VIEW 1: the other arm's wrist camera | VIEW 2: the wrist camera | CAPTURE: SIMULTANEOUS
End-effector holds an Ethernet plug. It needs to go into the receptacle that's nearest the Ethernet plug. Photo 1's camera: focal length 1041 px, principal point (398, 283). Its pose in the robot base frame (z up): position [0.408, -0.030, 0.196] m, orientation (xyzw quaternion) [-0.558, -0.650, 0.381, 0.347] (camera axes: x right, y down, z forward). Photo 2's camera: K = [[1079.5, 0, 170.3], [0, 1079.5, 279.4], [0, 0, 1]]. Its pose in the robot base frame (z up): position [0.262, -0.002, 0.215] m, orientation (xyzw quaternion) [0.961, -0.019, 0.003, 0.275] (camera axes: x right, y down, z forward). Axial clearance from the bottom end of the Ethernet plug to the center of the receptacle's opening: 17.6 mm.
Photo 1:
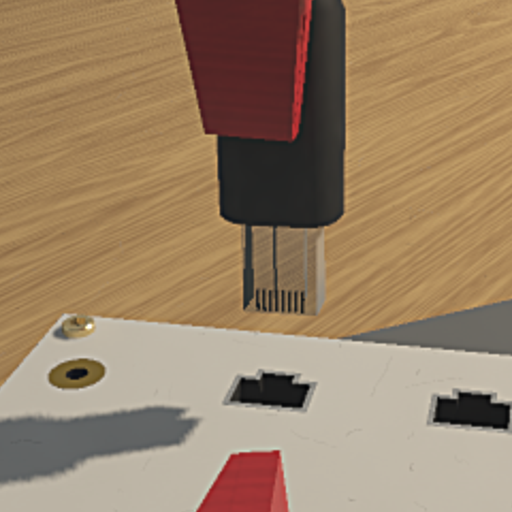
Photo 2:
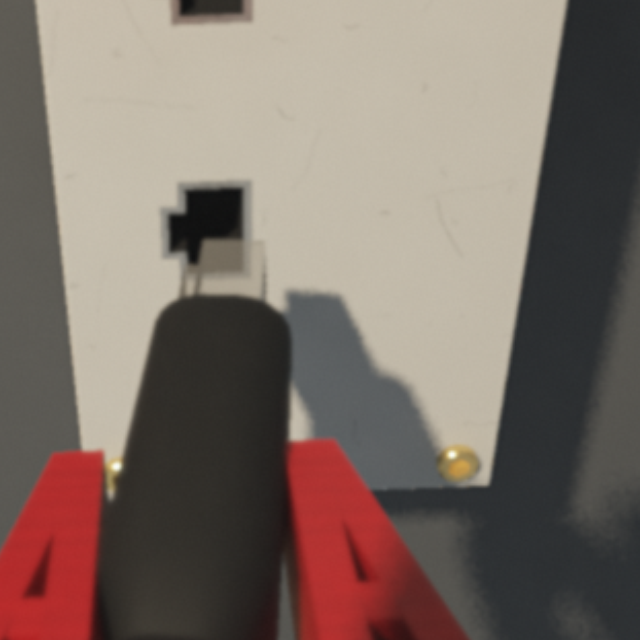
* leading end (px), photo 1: (285, 307)

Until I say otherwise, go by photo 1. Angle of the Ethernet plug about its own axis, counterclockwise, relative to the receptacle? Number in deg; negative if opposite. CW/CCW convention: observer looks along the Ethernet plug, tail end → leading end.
0.9
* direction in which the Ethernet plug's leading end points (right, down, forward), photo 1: [-0.02, 0.94, 0.33]
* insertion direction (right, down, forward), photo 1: [-0.03, 0.88, 0.47]

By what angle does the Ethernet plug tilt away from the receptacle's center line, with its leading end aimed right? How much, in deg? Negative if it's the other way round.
-0.5

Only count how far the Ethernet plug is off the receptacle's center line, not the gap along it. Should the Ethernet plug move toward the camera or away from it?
away
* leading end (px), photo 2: (235, 283)
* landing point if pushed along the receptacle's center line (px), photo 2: (226, 208)
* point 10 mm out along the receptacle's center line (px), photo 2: (219, 273)
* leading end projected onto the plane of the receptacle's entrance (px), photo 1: (287, 399)
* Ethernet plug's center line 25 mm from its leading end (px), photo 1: (281, 151)
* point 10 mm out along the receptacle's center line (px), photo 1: (268, 342)
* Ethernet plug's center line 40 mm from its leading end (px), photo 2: (195, 564)

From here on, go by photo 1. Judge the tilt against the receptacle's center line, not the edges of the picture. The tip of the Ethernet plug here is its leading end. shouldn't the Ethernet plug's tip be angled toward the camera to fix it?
no

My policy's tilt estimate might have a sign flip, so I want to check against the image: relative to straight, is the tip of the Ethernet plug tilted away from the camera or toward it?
The tip is tilted toward the camera.
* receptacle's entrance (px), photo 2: (214, 231)
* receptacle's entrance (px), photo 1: (270, 393)
